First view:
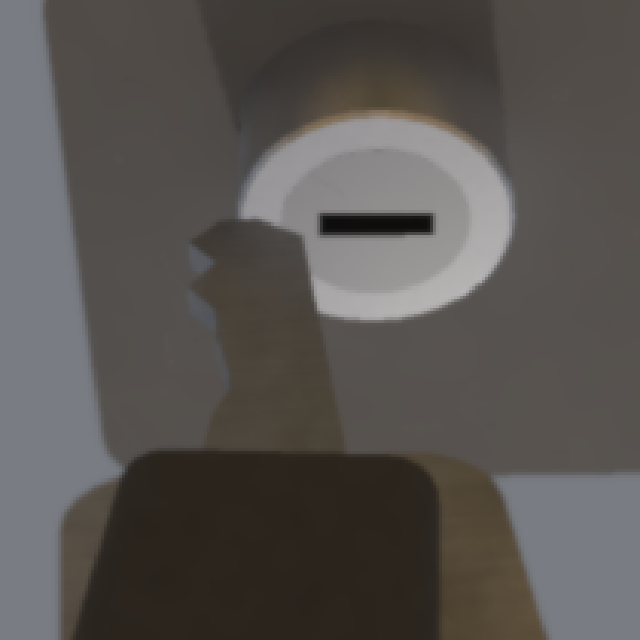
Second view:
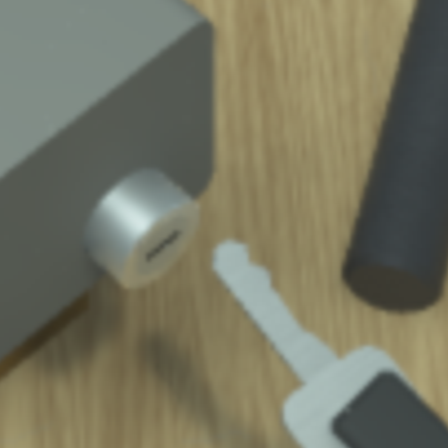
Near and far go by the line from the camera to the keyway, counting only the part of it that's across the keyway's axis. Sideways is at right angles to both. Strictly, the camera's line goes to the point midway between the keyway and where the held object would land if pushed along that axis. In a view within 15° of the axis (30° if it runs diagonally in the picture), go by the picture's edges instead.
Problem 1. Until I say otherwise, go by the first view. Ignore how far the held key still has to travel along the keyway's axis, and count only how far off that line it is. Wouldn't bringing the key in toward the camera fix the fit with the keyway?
No

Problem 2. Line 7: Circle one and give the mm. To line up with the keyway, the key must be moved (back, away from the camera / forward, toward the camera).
Back, away from the camera, 5 mm

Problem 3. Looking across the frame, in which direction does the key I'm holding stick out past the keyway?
To the left.

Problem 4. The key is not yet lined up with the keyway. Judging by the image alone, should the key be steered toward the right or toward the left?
Toward the right

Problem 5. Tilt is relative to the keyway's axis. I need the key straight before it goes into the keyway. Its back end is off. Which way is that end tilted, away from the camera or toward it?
Toward the camera.

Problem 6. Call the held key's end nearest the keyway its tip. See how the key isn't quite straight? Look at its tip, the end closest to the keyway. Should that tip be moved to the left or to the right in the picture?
Right

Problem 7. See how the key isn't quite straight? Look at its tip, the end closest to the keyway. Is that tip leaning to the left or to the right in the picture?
Left
